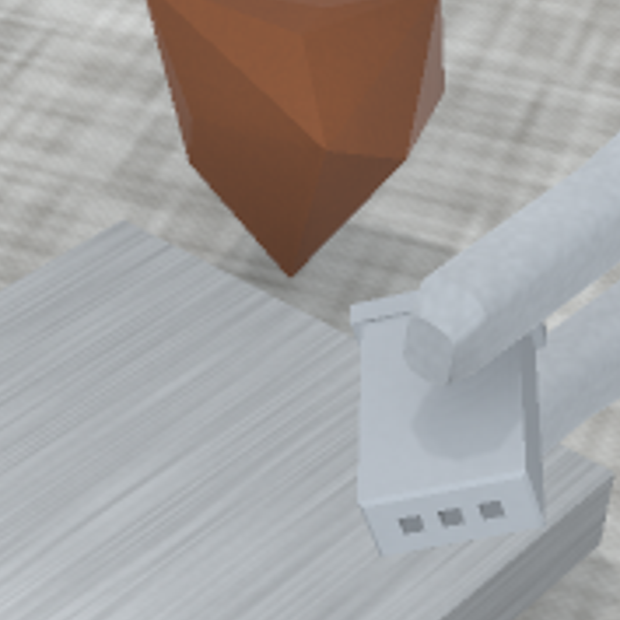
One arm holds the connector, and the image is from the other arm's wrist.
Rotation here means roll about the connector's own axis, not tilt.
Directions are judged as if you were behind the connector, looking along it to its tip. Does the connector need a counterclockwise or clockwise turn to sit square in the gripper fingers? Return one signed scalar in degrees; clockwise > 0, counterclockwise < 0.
-21.8
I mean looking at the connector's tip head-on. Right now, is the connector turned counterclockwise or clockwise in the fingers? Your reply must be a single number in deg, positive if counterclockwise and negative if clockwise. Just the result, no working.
21.8
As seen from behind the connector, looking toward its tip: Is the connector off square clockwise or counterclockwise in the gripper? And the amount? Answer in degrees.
21.8° clockwise
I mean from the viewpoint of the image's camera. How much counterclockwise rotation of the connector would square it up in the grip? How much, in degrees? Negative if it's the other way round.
-21.8
